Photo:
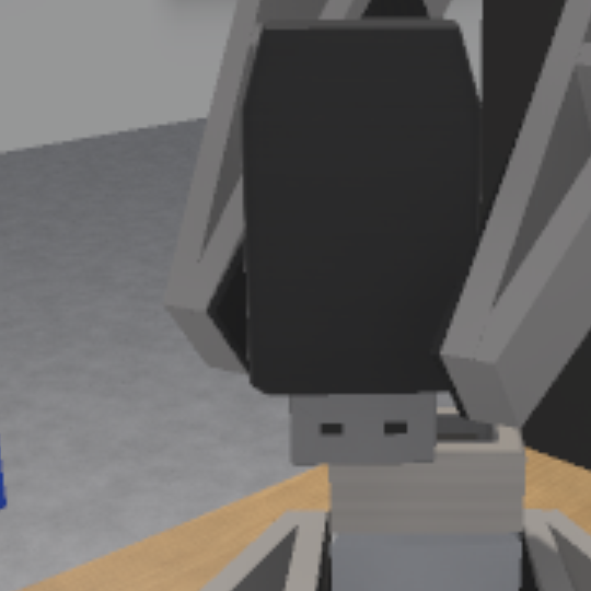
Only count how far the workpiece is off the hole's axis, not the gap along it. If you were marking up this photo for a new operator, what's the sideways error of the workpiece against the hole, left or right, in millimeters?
Left, 5.5 mm
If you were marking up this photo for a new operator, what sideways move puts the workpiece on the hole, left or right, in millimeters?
Right, 5.5 mm
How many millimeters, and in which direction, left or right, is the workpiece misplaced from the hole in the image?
5.5 mm, left
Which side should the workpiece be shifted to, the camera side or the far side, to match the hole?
The far side, 9.5 mm.
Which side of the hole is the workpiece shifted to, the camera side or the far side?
The camera side, 9.5 mm.
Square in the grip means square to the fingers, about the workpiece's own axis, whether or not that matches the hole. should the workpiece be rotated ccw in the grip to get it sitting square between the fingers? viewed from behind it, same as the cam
no
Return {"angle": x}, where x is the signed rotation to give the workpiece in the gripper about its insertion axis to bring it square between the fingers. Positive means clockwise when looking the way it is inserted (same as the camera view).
{"angle": 29}
